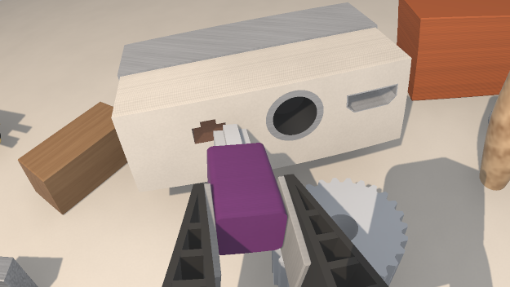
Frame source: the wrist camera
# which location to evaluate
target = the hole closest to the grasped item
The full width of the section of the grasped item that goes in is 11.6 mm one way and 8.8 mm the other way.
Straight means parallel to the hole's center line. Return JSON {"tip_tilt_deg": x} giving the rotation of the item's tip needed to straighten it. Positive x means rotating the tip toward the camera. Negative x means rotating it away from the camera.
{"tip_tilt_deg": 6}

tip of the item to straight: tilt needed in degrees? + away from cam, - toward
-6°

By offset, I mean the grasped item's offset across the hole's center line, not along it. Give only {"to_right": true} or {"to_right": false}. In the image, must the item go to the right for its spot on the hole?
{"to_right": false}

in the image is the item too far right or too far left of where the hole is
too far right

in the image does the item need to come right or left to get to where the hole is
left

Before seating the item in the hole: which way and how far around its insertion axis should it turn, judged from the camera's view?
counterclockwise 8°

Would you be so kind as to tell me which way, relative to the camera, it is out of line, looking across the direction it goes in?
Away from the camera

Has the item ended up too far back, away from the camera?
Yes
